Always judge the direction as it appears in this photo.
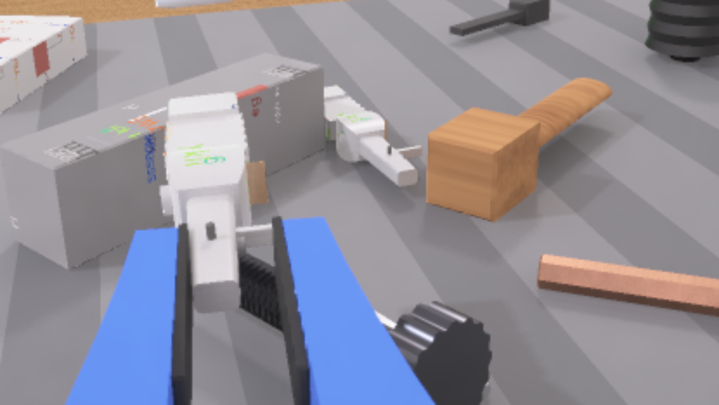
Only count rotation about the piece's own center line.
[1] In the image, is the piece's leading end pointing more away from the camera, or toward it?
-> Away
